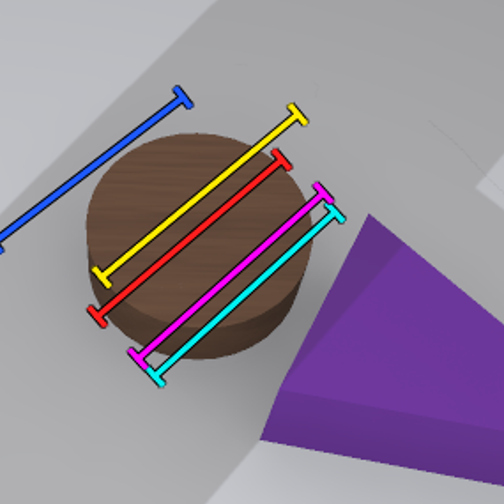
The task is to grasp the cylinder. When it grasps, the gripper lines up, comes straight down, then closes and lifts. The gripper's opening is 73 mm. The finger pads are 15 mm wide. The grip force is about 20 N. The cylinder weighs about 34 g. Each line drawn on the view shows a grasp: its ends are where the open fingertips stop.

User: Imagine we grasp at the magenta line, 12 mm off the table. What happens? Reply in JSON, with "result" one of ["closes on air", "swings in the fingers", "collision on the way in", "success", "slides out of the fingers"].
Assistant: {"result": "success"}
